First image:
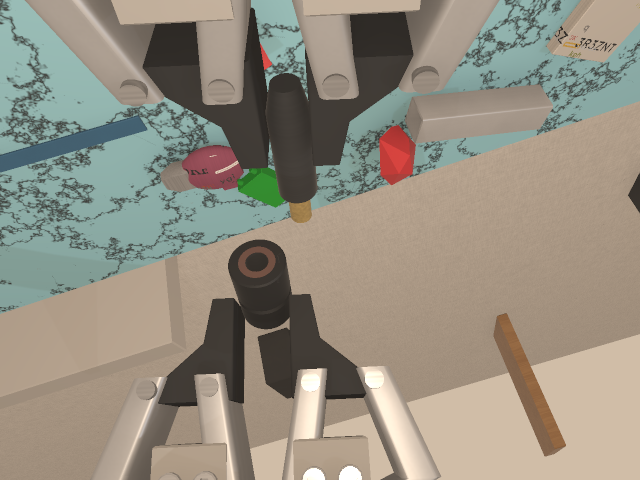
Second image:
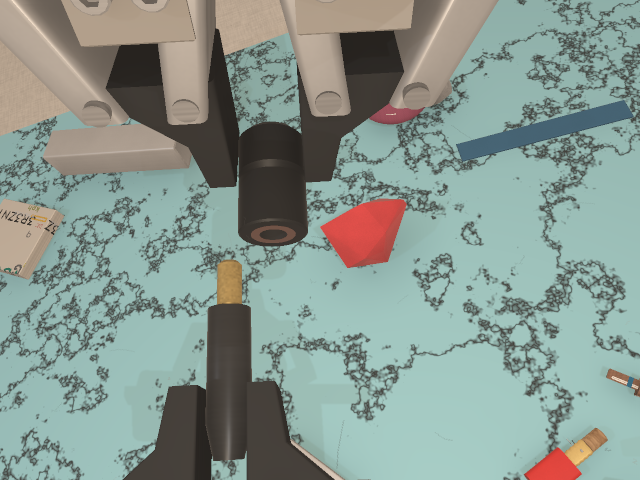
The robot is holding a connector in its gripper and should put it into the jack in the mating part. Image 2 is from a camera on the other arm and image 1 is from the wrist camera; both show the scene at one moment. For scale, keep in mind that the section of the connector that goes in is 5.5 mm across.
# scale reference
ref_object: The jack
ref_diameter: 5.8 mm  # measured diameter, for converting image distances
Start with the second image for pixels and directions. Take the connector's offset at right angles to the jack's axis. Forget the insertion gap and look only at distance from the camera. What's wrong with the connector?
Too far from the camera.
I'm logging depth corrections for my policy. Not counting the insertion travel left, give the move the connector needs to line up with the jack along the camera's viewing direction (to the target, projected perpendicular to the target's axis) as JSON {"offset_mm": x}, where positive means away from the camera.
{"offset_mm": -14}
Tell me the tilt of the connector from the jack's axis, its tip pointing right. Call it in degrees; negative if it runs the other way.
0
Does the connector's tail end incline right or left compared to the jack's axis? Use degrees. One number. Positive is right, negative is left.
0
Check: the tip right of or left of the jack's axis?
left
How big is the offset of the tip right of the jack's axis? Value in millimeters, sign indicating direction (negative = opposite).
-9
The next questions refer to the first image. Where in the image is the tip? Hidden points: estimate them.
(301, 216)
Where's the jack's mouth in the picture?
(256, 262)
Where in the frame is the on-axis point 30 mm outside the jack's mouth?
(235, 178)
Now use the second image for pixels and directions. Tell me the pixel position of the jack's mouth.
(273, 234)
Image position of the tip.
(229, 262)
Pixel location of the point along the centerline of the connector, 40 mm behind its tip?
(229, 449)
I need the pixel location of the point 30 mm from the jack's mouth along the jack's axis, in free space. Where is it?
(276, 383)
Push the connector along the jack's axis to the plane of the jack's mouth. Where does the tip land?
(229, 258)
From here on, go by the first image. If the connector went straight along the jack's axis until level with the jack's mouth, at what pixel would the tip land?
(301, 218)
